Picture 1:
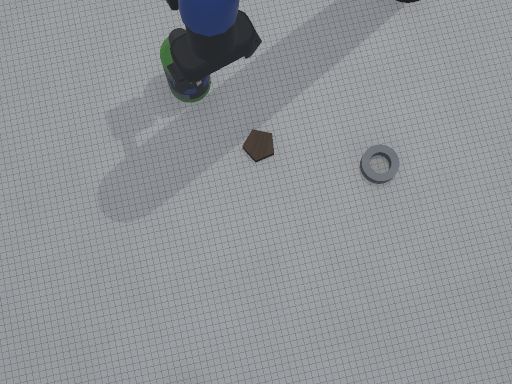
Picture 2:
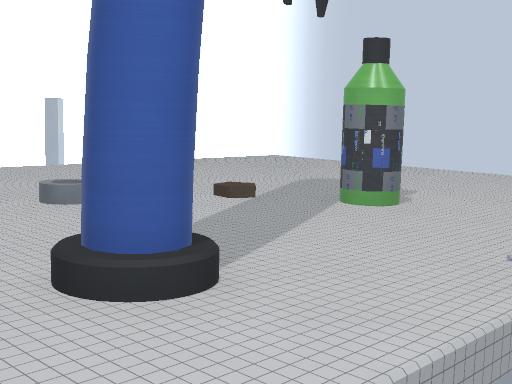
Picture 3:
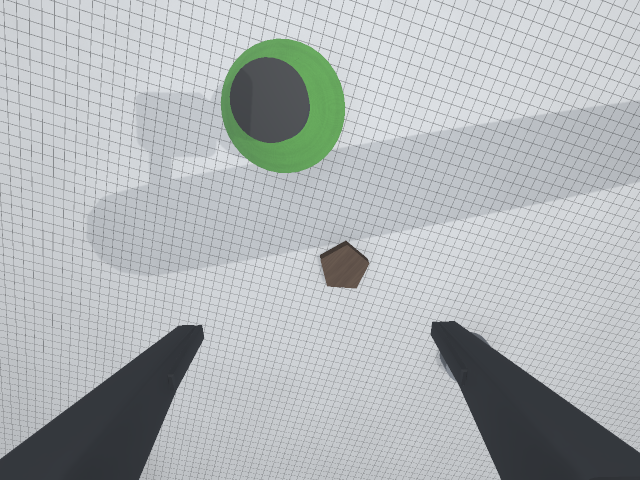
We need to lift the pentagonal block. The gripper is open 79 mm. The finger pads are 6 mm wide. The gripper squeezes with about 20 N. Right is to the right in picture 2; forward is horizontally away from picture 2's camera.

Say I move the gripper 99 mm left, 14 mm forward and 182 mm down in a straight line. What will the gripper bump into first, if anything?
Nothing
